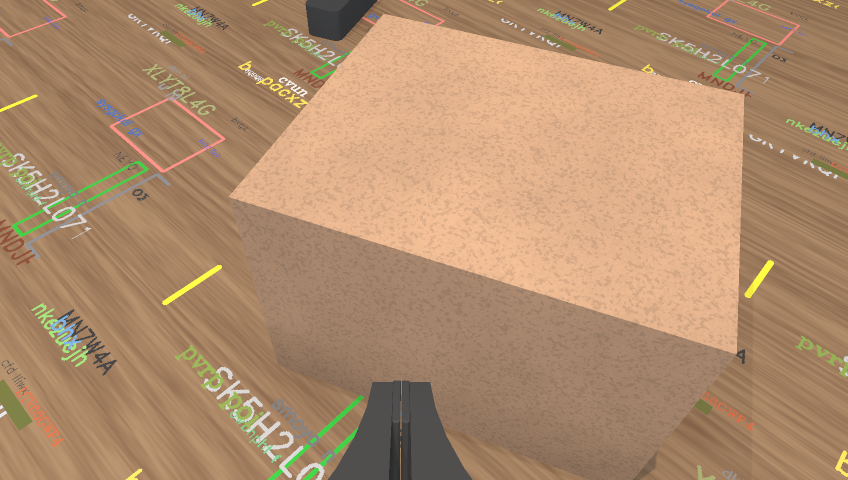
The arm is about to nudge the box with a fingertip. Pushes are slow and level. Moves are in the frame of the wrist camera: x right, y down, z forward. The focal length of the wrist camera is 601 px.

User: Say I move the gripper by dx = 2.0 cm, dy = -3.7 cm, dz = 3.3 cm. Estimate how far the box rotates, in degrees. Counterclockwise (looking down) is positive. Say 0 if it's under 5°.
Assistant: 0

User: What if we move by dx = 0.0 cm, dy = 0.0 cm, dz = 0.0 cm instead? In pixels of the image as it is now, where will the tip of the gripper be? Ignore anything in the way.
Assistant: [401, 410]

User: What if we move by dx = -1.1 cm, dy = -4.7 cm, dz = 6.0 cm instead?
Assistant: [372, 208]

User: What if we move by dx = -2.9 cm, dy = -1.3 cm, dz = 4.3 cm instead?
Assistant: [307, 320]

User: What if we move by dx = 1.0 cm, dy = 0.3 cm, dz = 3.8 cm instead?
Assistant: [440, 382]

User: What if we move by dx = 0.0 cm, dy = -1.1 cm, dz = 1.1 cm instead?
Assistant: [402, 351]

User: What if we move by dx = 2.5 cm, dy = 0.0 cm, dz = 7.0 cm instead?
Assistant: [485, 350]

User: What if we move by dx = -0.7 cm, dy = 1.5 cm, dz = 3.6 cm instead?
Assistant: [379, 428]
